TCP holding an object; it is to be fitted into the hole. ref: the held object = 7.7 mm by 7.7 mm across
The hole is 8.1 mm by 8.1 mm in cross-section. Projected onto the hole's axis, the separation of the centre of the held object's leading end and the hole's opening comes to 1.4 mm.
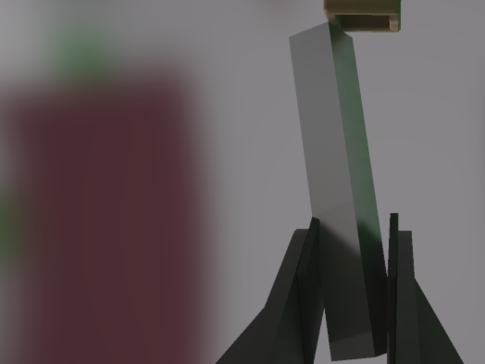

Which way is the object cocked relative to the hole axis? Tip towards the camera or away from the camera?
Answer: Away
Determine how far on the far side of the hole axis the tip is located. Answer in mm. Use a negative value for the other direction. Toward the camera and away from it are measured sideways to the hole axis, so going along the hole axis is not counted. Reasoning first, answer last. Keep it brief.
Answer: Tip at (321, 37), hole at (364, 23)
Gap along the axis ≈ 1.4 mm
Pushed straight in, it lands at (321, 28)
Its miss has a component of 7.6 px away from the camera
Scale that way ≈ 1.68 px/mm
Offset = 7.6 / 1.68 = 4.5 mm
Answer: 4.5
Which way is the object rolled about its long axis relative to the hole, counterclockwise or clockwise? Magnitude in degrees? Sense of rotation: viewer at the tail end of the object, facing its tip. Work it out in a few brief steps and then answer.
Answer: Across its tip, its midline runs from (302, 44) to (340, 29)
Matched to the hole, that would run from (298, 40) to (343, 33)
So it's rolled about 25° counterclockwise
Answer: Counterclockwise, 25°
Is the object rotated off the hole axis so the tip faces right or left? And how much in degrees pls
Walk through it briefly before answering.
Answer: Tip at (321, 37)
50 mm back along its center line: (362, 337)
If it were straight, that would be at (319, 331)
The difference has a component of 42.9 px right
At about 6.06 px/mm, that's 42.9 / 6.06 = 7.1 mm
Its tail end leans asin(7.1 / 50) = 8° that way, so its tip points left
Answer: Left, 8°
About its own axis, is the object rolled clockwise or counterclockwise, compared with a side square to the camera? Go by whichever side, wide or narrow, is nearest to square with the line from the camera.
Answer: Counterclockwise
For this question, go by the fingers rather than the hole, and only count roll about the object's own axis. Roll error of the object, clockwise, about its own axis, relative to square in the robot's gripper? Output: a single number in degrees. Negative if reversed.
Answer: -26
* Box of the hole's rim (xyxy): [336, 15, 389, 30]
